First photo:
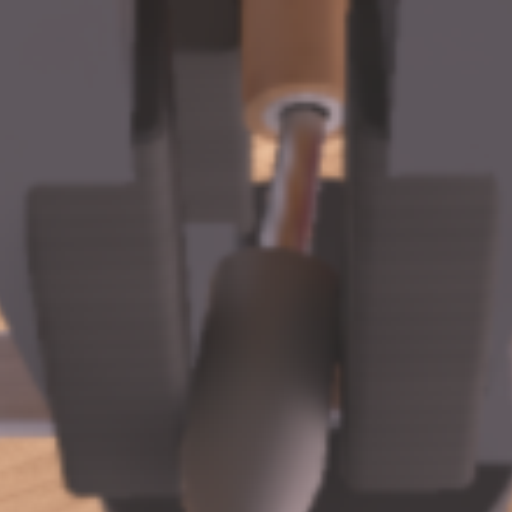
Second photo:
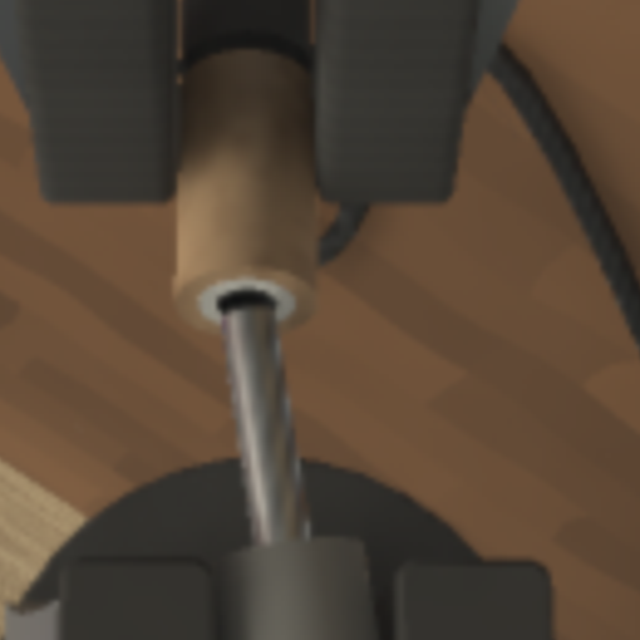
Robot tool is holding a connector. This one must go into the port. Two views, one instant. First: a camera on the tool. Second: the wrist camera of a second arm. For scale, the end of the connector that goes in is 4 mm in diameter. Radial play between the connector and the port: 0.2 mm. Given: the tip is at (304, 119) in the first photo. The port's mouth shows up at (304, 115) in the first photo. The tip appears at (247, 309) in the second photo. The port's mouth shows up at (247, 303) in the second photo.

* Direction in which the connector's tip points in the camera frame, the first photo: [0.14, -0.84, 0.52]
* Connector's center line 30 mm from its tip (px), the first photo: (258, 413)

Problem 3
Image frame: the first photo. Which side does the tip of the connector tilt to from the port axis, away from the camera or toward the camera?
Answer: Away

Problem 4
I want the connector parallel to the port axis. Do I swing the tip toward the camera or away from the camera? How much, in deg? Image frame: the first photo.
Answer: Toward, 12°
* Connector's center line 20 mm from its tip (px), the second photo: (289, 586)
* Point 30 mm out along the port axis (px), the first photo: (315, 445)

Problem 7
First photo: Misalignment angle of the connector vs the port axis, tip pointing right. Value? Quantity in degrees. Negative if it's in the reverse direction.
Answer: 8

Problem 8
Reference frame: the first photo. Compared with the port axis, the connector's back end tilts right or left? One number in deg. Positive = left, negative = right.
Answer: 8
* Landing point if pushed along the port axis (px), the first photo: (304, 115)
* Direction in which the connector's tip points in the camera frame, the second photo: [-0.15, -0.91, 0.38]
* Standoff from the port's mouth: 0.4 mm
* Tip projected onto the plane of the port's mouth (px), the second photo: (247, 303)
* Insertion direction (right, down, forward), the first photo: [-0.02, -0.94, 0.35]

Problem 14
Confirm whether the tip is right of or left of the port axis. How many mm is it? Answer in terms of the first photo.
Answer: 0.0 mm
